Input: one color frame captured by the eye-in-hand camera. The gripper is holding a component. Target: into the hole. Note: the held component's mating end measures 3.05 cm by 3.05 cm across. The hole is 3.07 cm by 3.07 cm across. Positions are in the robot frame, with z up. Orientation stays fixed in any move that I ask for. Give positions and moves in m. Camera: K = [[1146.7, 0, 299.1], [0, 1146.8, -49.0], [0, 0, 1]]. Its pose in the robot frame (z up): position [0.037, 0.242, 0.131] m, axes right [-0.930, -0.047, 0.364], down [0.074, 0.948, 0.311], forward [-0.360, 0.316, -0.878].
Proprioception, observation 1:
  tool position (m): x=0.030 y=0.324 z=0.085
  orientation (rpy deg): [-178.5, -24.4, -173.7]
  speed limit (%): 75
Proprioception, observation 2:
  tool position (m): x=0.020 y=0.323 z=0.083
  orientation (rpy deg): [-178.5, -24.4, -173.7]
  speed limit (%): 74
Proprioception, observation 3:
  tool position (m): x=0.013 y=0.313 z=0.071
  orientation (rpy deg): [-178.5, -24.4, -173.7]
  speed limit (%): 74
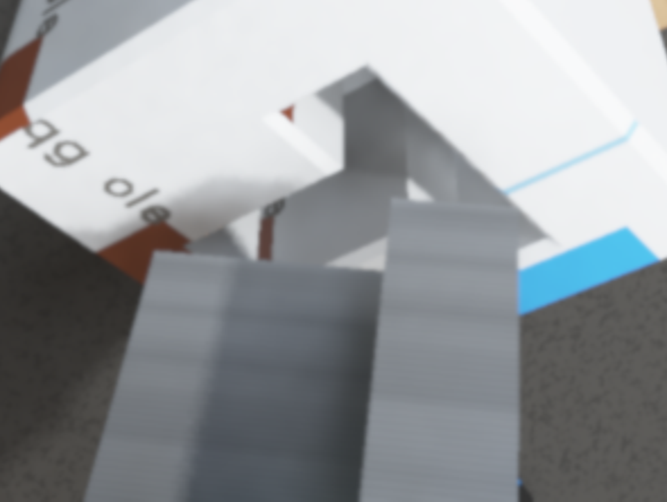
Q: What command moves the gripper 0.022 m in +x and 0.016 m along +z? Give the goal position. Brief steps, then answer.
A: Now at x=0.013 y=0.313 z=0.071
Move by x=0.022 y=0.000 z=0.016
x: 0.013 + 0.022 = 0.035
y: 0.313 + 0.000 = 0.313
z: 0.071 + 0.016 = 0.087
=> x=0.035 y=0.313 z=0.087
